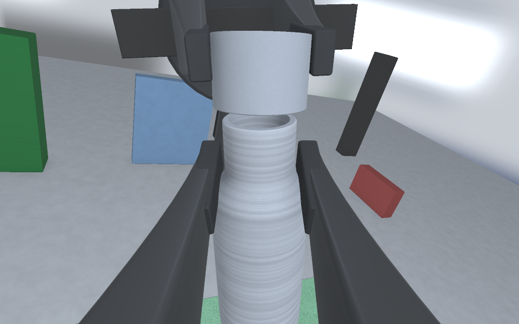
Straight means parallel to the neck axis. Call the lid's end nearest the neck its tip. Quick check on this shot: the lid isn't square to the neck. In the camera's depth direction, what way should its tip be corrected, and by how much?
Away from the camera, 5°

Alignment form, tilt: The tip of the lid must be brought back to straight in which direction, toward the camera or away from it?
The tip must be brought back 5° away from the camera.
